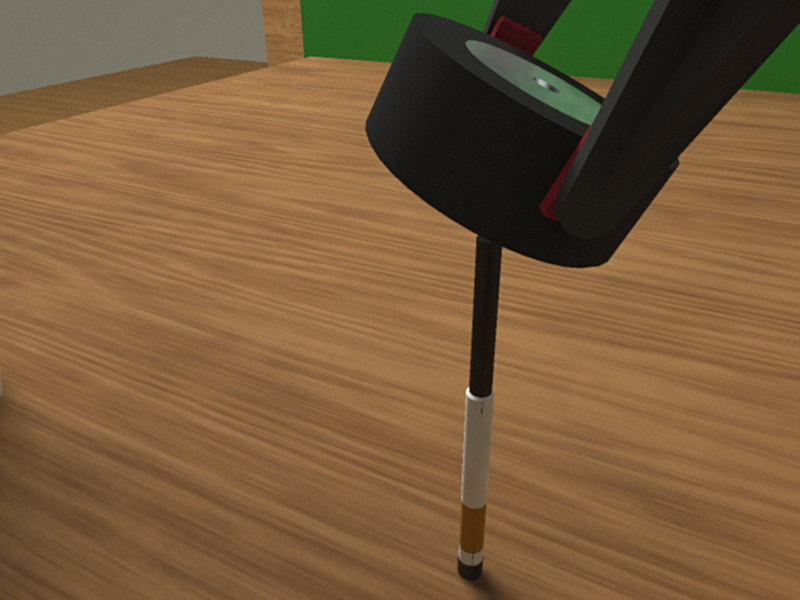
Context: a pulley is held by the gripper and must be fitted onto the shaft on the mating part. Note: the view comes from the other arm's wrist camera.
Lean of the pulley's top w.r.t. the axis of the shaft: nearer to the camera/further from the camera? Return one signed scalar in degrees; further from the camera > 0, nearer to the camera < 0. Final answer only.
-0.5
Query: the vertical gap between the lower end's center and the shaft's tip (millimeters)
12.5 mm
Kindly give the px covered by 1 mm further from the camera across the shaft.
2.0
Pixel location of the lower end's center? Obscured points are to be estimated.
x=489, y=185
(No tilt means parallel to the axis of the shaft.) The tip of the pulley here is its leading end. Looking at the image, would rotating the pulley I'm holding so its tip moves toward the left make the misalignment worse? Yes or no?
Yes
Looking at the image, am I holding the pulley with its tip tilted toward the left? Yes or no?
Yes
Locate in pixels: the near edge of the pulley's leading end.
x=485, y=241
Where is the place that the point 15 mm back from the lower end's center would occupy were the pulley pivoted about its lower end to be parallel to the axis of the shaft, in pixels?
x=494, y=101
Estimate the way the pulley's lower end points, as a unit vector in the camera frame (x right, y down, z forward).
[-0.42, 0.76, 0.49]
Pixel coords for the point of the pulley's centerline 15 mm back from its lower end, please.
x=532, y=111
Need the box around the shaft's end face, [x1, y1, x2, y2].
[476, 232, 503, 243]
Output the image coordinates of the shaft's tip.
x=489, y=238
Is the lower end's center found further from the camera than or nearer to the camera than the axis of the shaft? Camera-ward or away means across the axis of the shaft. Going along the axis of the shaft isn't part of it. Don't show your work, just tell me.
Nearer
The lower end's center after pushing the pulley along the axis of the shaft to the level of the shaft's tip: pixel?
x=486, y=247
